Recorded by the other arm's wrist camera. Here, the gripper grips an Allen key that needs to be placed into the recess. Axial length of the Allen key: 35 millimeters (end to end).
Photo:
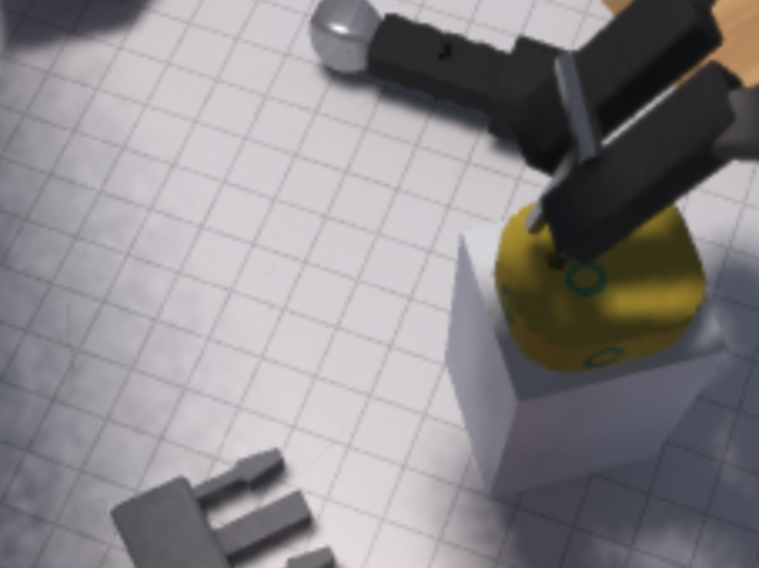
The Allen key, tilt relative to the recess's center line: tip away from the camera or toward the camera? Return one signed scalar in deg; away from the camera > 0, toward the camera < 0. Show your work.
Tip at (534, 225)
30 mm back along its center line: (582, 155)
If it were straight, that would be at (566, 93)
The difference has a component of 49.7 px toward the camera
At about 6.27 px/mm, that's 49.7 / 6.27 = 7.9 mm
Its rear end leans asin(7.9 / 30) = 15° that way, so its tip points away from the camera
Answer: 15
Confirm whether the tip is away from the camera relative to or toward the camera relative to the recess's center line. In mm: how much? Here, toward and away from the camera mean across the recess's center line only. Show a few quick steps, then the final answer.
Tip at (534, 225), recess at (558, 259)
Gap along the axis ≈ 5.3 mm
Pushed straight in, it lands at (529, 243)
Its miss has a component of 8.9 px away from the camera
Scale that way ≈ 5.2 px/mm
Offset = 8.9 / 5.2 = 1.7 mm
Answer: away, 1.7 mm
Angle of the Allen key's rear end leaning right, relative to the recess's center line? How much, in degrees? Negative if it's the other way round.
8
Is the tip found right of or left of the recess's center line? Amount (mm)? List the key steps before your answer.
Tip at (534, 225), recess at (558, 259)
Gap along the axis ≈ 5.3 mm
Pushed straight in, it lands at (529, 243)
Its miss has a component of 31.6 px left
Scale that way ≈ 5.94 px/mm
Offset = 31.6 / 5.94 = 5.3 mm
Answer: left, 5.3 mm
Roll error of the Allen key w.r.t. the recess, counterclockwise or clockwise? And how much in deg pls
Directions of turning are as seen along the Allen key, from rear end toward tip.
Unclear from this view: probably between 16° clockwise and 24° counterclockwise. A closer look or another angle would help.
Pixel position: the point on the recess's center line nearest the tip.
(563, 241)
